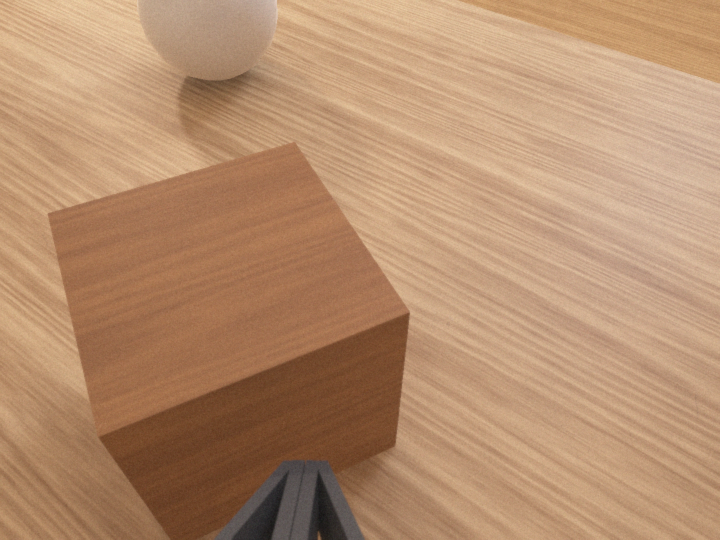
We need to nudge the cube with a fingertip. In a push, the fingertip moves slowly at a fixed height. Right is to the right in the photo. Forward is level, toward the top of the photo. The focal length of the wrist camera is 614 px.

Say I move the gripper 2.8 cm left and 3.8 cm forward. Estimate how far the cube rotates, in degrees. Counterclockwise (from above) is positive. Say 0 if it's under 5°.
-22
